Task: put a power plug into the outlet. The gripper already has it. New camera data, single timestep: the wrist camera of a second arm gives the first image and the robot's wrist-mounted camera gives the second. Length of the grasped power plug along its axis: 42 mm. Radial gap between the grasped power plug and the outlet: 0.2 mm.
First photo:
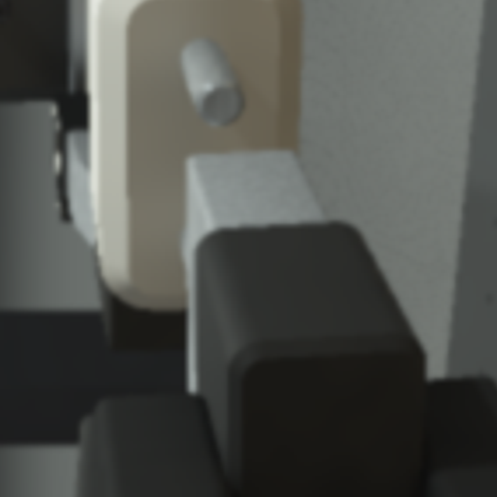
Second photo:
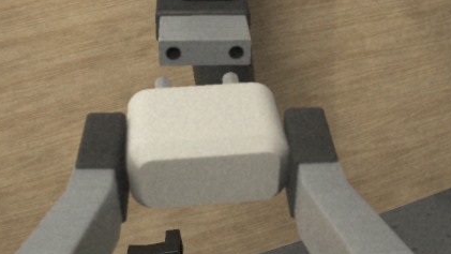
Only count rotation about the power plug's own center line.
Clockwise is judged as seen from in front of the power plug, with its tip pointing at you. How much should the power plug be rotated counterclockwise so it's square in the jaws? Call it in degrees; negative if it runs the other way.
0
